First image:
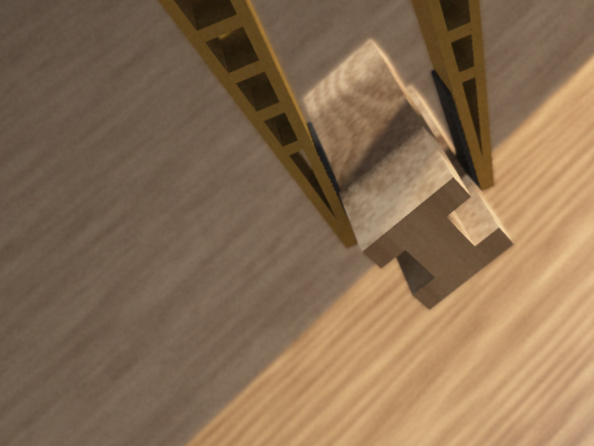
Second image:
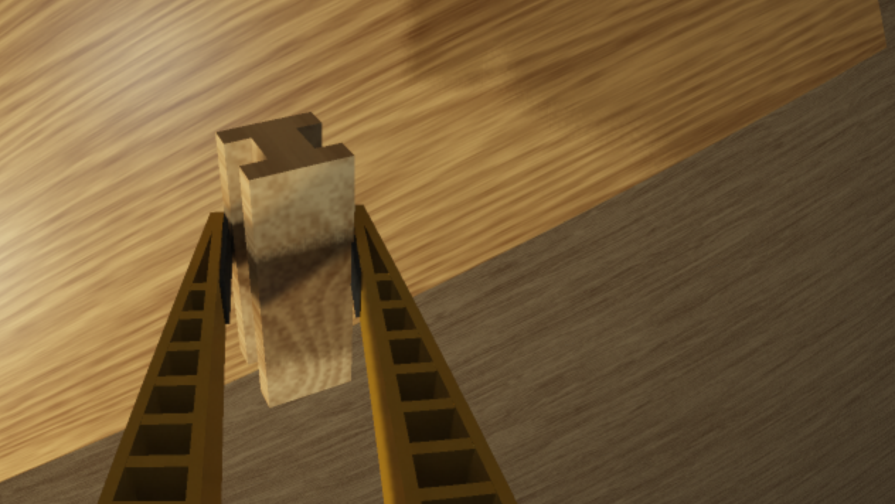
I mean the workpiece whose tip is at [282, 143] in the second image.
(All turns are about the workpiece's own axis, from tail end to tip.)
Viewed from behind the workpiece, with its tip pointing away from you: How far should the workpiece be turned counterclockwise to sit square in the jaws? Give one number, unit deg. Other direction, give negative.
20
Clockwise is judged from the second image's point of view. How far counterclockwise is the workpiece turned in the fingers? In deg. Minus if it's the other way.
20
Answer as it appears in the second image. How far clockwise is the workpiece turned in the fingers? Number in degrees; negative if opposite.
-20
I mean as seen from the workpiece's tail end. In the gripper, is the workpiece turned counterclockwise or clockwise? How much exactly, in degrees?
clockwise, 20°
